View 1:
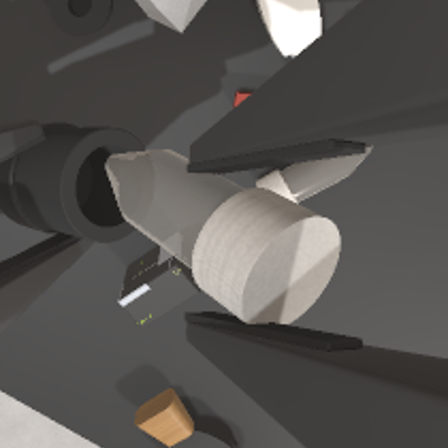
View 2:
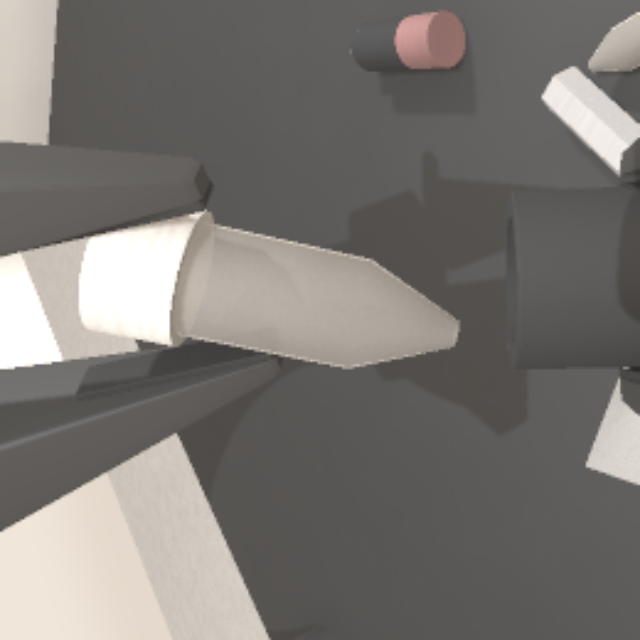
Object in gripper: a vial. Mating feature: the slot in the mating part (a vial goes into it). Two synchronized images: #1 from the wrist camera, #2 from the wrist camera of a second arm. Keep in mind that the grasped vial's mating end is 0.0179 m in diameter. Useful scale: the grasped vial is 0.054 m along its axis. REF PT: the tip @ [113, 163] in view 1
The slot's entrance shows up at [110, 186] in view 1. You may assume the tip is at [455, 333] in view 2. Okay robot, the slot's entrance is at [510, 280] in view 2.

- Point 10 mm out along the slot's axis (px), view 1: [134, 189]
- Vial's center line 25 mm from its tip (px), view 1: [179, 205]
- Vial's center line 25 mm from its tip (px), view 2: [303, 301]
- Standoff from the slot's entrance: 9.4 mm
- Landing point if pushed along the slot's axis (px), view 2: [513, 332]
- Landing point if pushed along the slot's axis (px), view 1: [91, 161]

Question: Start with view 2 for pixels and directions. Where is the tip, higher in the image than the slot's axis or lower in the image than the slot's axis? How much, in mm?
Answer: 8.7 mm lower

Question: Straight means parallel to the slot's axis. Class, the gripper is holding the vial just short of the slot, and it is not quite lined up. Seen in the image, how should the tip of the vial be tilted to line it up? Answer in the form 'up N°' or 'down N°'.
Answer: up 13°

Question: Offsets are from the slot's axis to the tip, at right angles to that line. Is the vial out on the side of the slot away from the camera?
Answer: No

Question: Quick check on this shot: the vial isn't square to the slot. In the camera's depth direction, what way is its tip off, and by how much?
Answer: Away from the camera, 10°
